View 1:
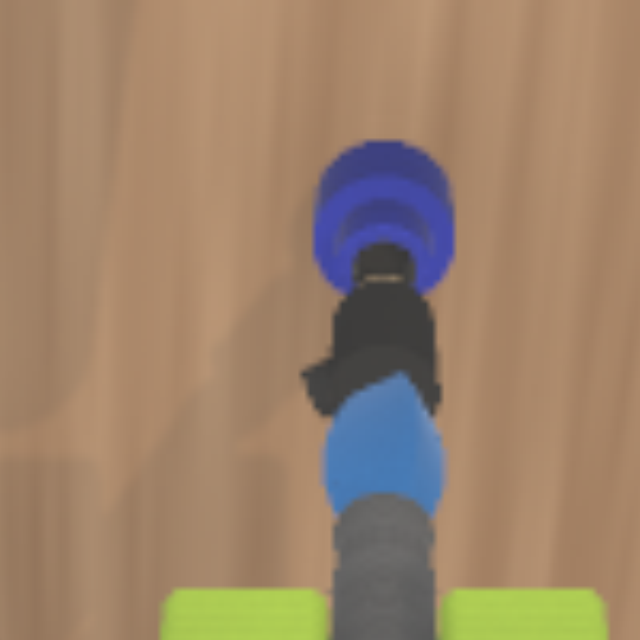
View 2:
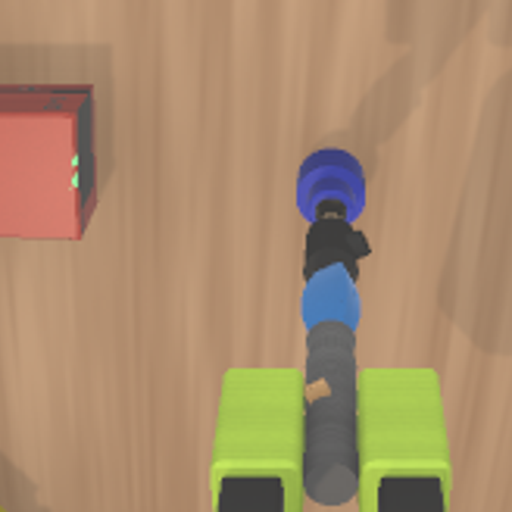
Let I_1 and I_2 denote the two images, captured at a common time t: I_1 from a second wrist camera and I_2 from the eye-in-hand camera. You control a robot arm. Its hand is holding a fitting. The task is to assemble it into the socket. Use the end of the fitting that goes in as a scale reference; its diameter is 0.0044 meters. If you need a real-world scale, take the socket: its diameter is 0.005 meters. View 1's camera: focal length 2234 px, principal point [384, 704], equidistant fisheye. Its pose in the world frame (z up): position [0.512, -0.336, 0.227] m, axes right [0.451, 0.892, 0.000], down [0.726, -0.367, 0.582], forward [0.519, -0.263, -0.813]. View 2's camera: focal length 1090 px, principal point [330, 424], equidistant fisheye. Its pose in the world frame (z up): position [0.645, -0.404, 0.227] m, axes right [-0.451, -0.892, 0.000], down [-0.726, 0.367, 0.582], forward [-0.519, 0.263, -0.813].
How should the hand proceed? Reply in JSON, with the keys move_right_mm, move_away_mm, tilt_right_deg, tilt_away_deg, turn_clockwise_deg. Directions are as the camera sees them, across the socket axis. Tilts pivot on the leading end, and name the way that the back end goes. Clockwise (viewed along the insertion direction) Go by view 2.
{"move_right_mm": 0.0, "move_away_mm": 0.0, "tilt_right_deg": 0, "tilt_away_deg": 0, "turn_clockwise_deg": 0}
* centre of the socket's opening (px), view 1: [383, 271]
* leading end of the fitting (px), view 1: [383, 297]
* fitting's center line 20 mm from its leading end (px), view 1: [383, 417]
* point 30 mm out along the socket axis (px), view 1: [383, 451]
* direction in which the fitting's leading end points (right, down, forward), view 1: [0.00, -0.58, 0.81]
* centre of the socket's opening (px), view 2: [330, 212]
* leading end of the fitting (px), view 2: [330, 225]
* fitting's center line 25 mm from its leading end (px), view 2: [330, 300]
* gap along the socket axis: 5 mm
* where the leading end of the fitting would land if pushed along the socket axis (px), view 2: [330, 212]
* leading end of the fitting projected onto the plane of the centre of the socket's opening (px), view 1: [383, 271]
